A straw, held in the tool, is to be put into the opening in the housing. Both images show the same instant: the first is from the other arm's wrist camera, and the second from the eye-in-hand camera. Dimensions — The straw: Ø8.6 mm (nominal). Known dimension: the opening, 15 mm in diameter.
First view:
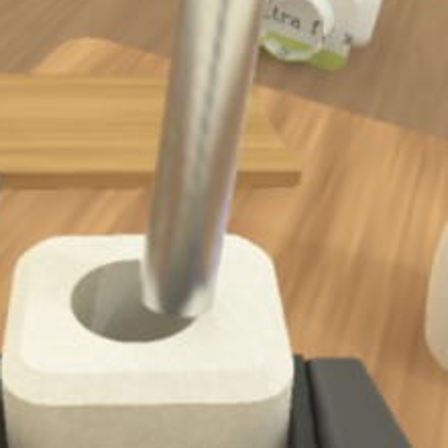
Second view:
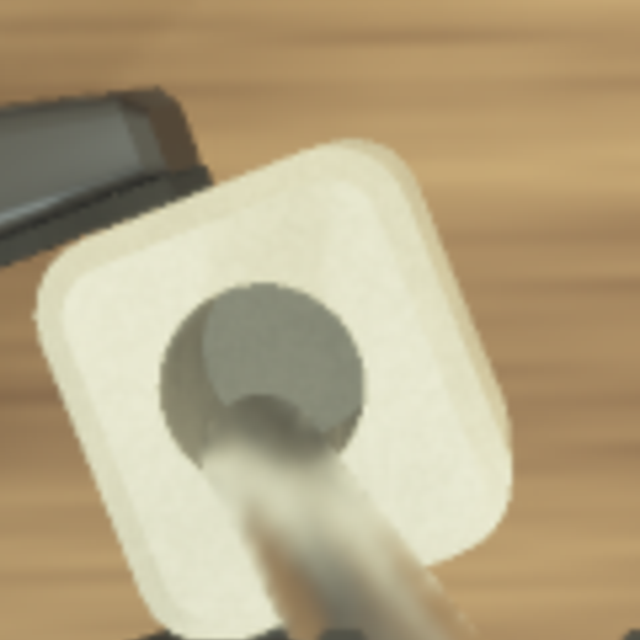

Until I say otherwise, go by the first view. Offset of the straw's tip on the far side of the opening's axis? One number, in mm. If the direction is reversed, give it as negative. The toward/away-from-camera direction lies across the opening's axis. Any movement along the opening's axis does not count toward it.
-1.6

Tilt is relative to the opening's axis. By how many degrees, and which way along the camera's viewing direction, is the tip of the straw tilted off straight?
10° toward the camera

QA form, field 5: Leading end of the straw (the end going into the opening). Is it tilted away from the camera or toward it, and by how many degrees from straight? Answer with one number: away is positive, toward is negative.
-10°

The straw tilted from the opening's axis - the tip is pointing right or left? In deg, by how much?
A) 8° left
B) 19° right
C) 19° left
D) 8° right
A

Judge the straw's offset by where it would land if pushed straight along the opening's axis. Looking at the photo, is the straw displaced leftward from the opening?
No

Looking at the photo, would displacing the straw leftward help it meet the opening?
Yes
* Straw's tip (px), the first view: (174, 297)
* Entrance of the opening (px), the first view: (136, 298)
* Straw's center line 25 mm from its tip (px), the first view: (209, 83)
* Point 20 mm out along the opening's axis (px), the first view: (134, 146)
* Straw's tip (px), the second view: (260, 453)
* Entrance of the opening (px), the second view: (262, 386)
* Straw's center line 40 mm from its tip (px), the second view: (349, 592)
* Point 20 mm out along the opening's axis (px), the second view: (235, 421)
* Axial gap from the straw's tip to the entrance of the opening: 1.6 mm
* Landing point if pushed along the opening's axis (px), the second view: (262, 450)
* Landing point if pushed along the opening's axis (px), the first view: (174, 308)

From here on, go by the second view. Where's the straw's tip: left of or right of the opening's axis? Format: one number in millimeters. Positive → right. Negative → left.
0.0
